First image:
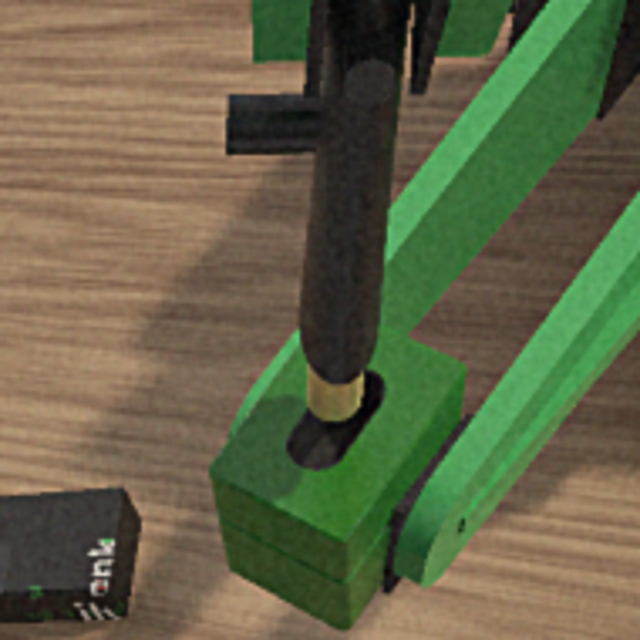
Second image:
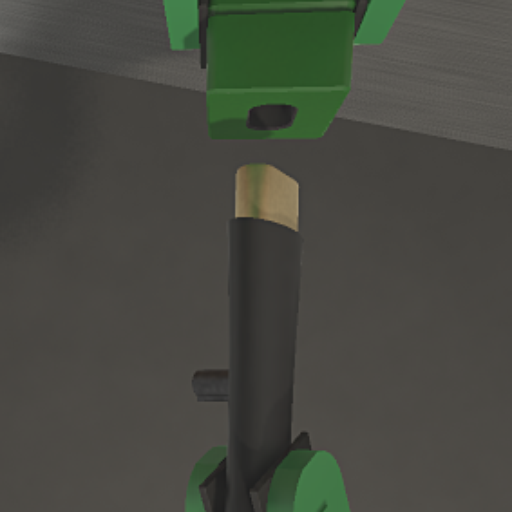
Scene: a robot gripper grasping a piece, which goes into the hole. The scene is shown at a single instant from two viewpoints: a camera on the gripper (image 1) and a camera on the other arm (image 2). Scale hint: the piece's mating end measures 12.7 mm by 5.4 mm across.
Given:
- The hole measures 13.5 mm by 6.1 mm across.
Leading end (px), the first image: (333, 375)
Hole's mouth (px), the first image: (336, 417)
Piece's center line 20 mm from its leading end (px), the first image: (348, 217)
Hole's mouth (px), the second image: (270, 118)
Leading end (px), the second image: (268, 177)
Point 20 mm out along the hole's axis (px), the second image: (265, 262)
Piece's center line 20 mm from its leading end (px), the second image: (264, 316)
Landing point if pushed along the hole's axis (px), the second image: (270, 118)
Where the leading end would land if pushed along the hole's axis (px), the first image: (335, 419)

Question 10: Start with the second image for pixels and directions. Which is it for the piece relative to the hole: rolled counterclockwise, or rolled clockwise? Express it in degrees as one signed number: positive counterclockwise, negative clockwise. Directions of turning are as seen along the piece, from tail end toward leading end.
+33

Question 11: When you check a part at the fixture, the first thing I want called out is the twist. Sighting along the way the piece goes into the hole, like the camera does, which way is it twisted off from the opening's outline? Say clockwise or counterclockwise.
counterclockwise

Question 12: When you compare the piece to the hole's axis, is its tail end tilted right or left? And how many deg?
0°

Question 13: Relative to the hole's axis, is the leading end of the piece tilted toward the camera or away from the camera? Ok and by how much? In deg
9° away

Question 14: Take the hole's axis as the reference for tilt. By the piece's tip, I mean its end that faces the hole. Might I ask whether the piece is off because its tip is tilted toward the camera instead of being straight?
No

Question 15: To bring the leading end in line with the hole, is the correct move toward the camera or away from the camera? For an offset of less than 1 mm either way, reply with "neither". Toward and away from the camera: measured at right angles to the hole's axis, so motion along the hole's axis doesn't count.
neither
